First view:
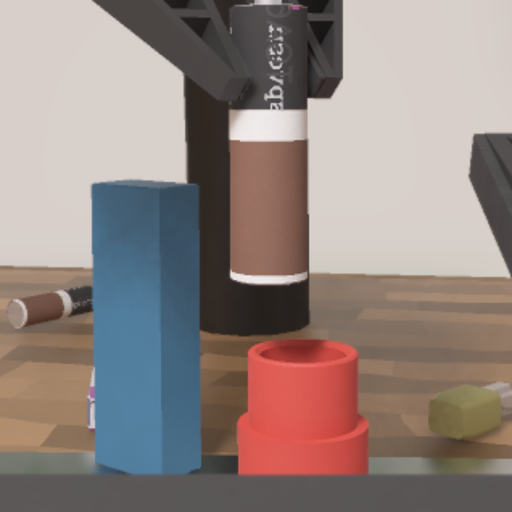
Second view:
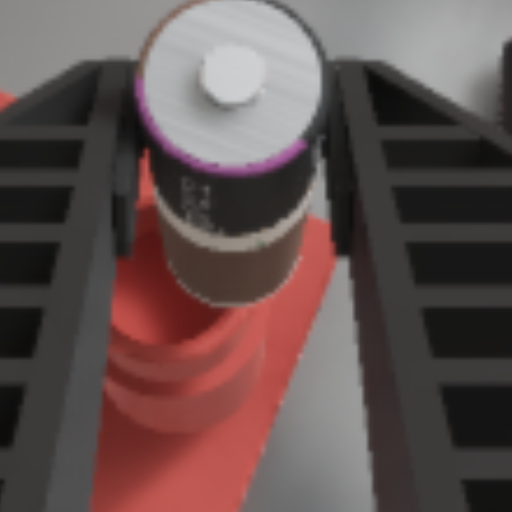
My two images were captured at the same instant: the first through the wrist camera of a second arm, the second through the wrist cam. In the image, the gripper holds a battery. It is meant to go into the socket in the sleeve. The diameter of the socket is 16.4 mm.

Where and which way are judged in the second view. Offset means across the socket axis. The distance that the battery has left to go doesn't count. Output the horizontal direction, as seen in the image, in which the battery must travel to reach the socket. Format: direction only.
left
